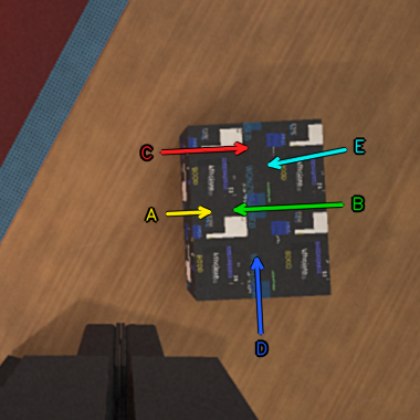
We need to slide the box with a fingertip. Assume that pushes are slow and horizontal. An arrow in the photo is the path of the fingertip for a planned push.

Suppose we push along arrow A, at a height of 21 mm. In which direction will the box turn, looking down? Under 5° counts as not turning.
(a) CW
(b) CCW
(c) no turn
c
